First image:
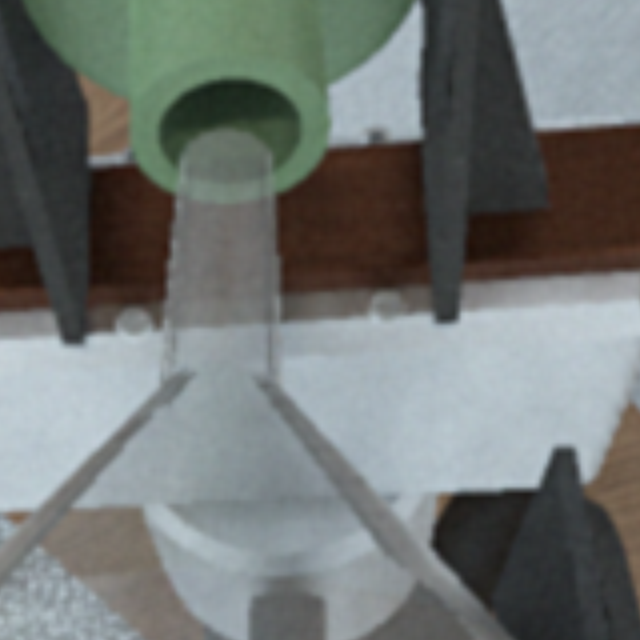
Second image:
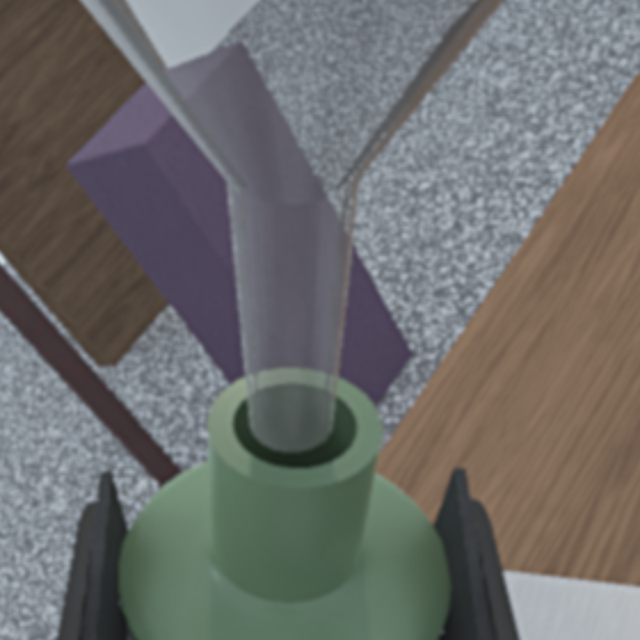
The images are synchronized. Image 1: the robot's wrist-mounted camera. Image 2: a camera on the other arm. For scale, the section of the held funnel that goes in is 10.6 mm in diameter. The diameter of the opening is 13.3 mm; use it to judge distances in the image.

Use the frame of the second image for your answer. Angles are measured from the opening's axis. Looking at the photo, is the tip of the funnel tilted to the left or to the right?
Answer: To the right.

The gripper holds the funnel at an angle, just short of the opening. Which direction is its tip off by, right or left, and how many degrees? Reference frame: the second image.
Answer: Right, 3 degrees

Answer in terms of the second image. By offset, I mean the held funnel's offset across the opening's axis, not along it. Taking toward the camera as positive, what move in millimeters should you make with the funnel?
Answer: -1.9 mm

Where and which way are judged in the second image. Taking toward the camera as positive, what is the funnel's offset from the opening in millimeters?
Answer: 1.9 mm

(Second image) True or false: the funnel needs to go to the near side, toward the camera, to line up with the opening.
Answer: False
